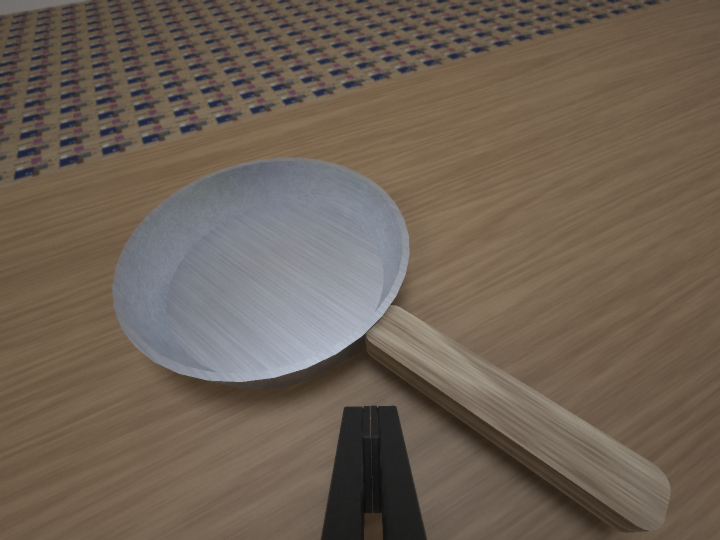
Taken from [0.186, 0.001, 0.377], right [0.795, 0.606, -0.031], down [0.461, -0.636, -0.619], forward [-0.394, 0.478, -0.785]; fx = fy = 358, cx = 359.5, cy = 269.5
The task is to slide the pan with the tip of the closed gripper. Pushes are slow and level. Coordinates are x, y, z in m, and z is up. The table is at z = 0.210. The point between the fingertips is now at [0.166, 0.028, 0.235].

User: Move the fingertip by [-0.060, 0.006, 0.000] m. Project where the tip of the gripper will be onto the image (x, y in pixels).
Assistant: [269, 336]

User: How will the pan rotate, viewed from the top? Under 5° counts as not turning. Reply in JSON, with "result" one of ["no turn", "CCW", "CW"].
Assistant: {"result": "CW"}

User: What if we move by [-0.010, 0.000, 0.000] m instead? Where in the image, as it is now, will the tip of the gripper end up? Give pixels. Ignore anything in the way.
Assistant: [350, 420]

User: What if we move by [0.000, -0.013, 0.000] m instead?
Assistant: [349, 467]

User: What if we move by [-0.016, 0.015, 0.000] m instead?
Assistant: [360, 379]
